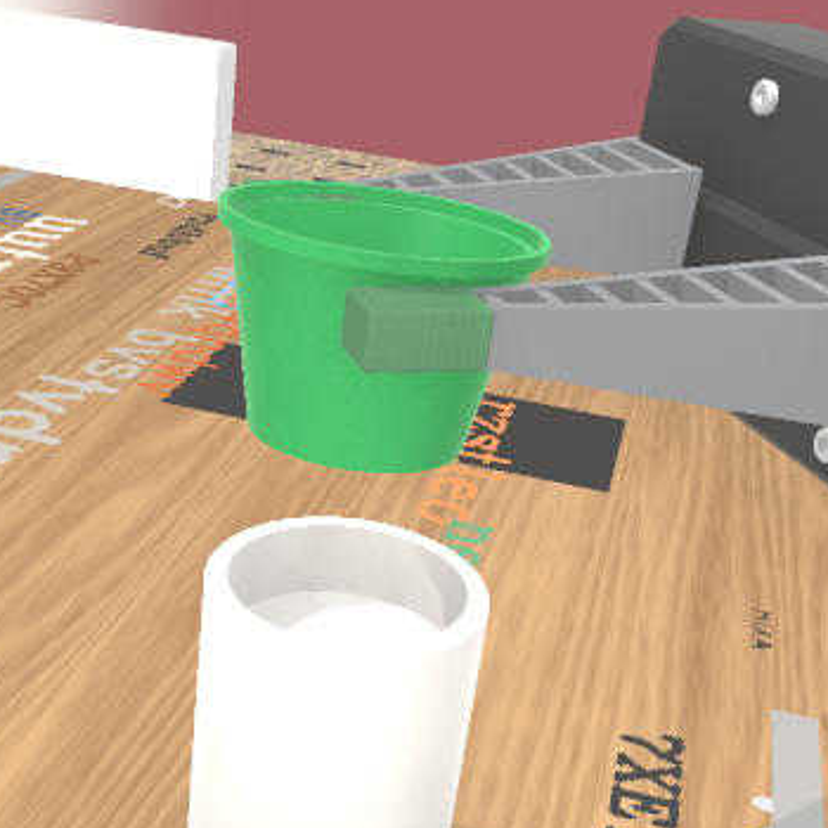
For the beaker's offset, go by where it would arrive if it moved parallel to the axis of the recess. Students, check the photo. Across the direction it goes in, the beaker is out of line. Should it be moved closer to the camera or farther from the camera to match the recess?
Closer
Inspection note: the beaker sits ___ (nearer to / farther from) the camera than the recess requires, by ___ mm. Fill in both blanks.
Farther from, 2.0 mm
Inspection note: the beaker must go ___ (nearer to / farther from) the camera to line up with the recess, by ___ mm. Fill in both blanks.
Nearer to, 2.0 mm
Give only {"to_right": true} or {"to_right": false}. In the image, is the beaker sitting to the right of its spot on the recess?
{"to_right": false}
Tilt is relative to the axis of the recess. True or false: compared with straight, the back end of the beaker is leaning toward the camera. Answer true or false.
false
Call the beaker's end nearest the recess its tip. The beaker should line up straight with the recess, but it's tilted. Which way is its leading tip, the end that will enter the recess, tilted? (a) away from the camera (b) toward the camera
b
